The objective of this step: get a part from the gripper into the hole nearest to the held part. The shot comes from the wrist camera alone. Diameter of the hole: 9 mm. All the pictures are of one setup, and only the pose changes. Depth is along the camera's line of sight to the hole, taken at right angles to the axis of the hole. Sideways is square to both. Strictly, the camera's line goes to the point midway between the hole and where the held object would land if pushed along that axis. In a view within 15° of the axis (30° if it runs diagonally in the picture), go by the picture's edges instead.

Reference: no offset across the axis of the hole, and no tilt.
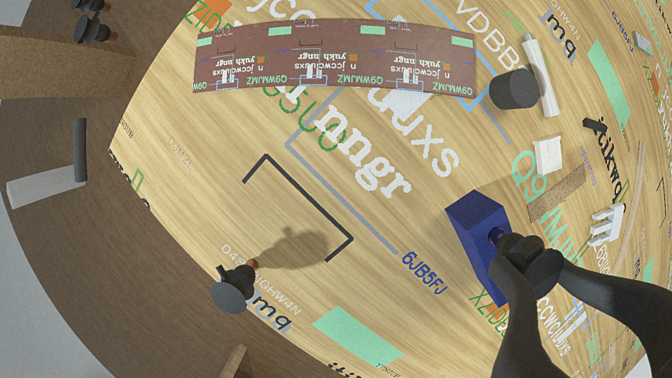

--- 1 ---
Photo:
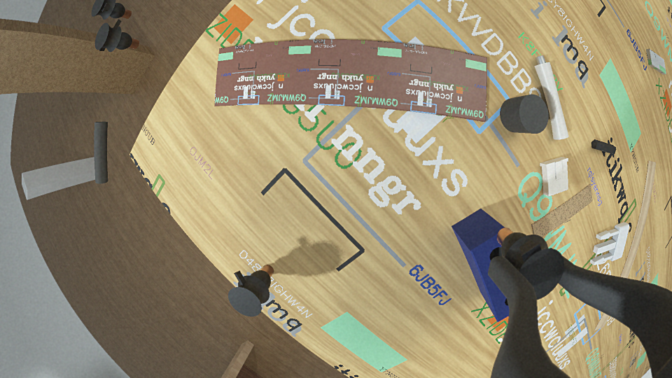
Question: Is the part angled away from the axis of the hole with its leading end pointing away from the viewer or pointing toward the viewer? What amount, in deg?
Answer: away, 5°
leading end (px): [504, 235]
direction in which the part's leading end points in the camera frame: [0.23, -0.21, 0.95]

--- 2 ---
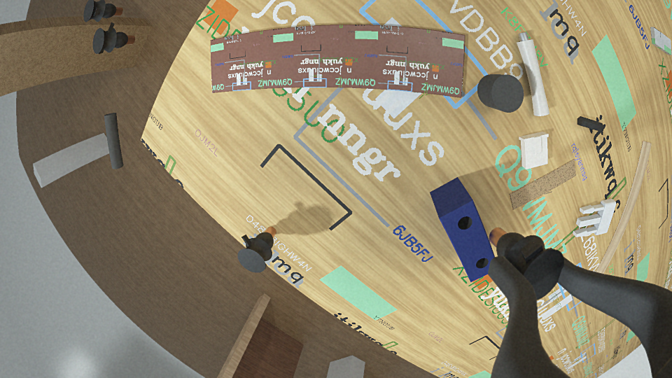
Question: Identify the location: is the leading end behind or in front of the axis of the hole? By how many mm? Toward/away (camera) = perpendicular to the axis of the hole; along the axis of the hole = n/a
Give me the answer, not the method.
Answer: in front, 2 mm
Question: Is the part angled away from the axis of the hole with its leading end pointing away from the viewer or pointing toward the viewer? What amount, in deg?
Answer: away, 5°
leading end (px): [496, 235]
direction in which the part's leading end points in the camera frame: [0.08, -0.23, 0.97]

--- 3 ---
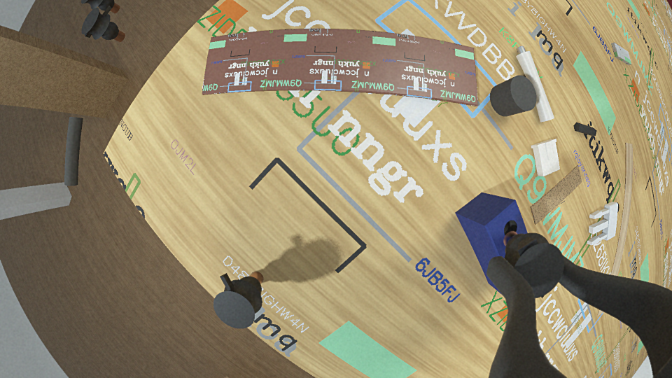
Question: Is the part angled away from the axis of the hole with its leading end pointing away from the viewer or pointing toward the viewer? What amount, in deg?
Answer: away, 19°
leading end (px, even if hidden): [511, 239]
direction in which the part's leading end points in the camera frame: [0.37, -0.11, 0.92]

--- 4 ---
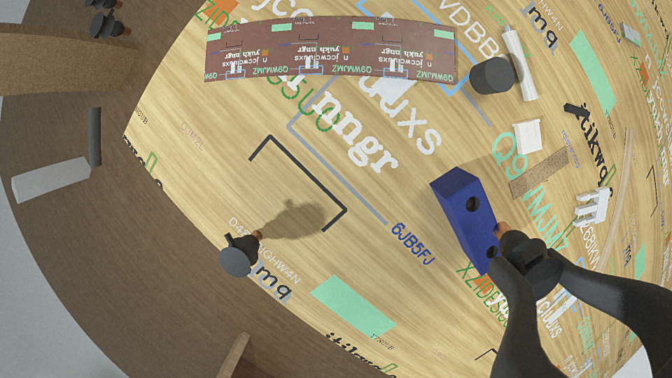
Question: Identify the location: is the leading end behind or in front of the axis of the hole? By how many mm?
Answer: behind, 8 mm
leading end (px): [500, 228]
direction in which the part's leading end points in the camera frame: [0.12, -0.37, 0.92]

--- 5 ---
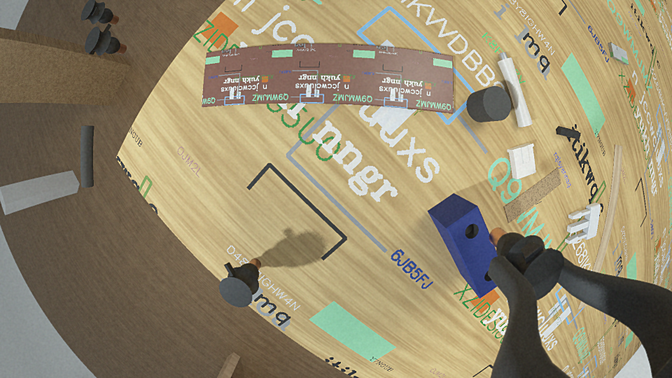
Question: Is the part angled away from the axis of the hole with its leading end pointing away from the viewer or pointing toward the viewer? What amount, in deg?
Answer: away, 1°
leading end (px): [496, 235]
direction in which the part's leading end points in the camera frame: [0.08, -0.23, 0.97]

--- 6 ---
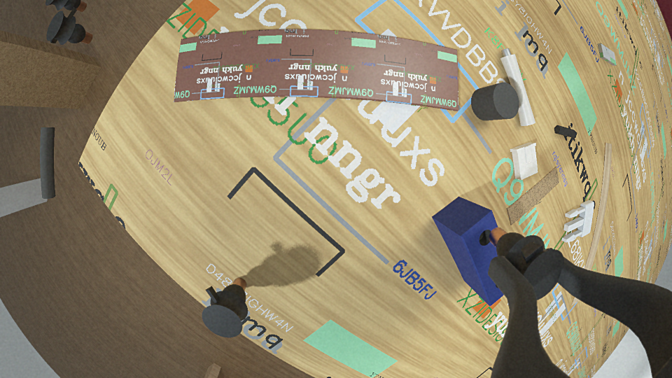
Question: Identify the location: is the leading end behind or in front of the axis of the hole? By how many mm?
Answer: in front, 3 mm
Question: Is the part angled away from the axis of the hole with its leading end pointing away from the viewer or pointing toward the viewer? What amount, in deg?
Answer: away, 7°
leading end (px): [496, 235]
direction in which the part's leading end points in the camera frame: [0.08, -0.23, 0.97]

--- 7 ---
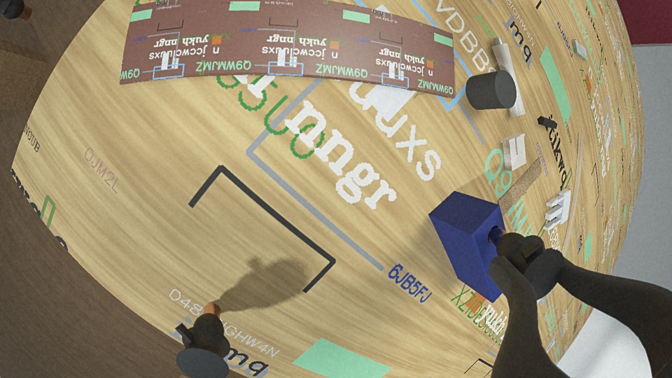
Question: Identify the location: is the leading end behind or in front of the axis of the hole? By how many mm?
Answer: 0 mm
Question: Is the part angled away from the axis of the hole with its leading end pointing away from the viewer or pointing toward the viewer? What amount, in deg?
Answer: away, 18°
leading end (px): [496, 235]
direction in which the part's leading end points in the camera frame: [0.08, -0.23, 0.97]
